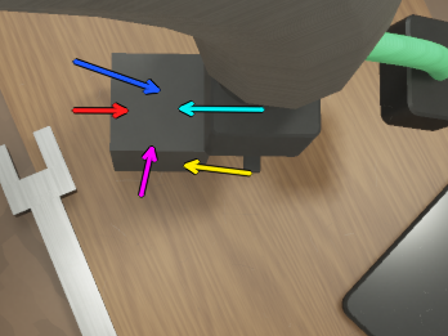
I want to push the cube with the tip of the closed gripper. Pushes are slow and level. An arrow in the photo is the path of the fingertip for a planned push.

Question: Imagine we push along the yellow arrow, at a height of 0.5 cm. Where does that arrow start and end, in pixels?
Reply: From (249, 173) to (186, 165)

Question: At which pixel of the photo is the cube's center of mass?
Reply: (159, 116)

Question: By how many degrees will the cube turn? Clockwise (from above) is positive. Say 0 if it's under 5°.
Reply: 17
